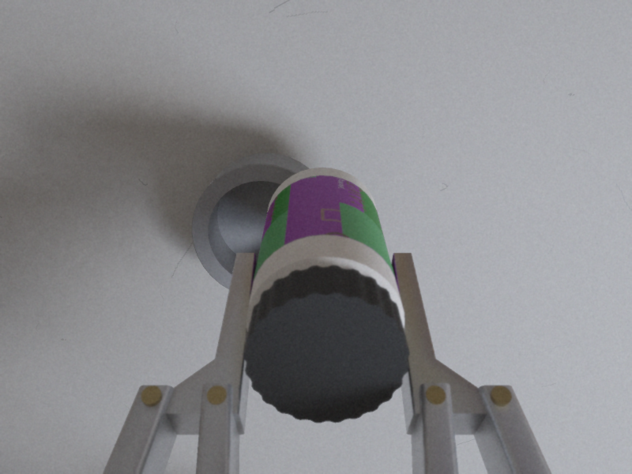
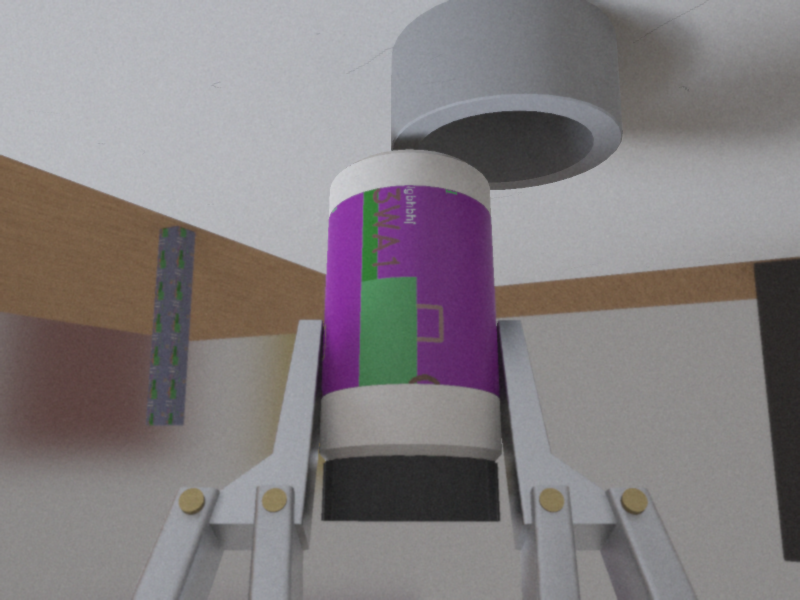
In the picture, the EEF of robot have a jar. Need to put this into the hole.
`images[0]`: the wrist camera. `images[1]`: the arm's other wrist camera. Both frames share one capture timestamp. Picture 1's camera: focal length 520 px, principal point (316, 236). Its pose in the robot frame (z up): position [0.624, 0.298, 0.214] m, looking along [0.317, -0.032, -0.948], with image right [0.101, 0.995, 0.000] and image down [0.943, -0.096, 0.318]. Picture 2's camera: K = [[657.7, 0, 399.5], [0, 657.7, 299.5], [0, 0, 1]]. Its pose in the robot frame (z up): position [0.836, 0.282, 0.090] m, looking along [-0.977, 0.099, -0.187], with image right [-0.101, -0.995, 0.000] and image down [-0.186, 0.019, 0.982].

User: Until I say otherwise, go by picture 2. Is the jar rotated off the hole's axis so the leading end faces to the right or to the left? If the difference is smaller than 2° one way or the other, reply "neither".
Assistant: neither
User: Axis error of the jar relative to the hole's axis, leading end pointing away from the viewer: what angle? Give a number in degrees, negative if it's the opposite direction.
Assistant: 8
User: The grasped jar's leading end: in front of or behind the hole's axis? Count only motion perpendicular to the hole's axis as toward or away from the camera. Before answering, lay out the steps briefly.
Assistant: Picture 2: leading end at (409, 188), hole at (504, 151)
Picture 1: leading end at (322, 217), hole at (262, 234)
Let g be the gap along the axis, d the offset away from picture 2's camera, and s the offset to the right in picture 2
s ≈ -23.4 mm
In picture 2 it looks 7.6 mm out along the axis: 0.92 g + 0.39 d + 0.03 s = 7.6
In picture 1 it looks -12.3 mm out along the axis: 0.33 g - 0.87 d + 0.37 s = -12.3
Solving: g = 6.2 mm, d = 6.6 mm
Answer: behind
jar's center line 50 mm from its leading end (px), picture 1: (324, 291)
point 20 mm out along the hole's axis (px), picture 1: (257, 252)
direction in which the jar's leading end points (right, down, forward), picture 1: [0.00, -0.45, 0.89]
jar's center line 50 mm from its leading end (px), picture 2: (410, 382)
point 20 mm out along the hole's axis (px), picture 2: (506, 230)
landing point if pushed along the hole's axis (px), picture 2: (409, 164)
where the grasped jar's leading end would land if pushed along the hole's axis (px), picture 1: (321, 212)
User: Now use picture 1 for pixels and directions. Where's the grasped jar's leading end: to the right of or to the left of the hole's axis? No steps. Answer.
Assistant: right
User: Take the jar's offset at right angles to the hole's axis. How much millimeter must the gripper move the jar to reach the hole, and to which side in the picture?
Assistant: 21.1 mm to the left
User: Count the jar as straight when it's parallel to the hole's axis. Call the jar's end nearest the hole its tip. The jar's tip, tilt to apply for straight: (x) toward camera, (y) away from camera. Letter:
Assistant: y
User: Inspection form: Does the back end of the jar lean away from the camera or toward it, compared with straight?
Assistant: The back end leans 8° away from the camera.
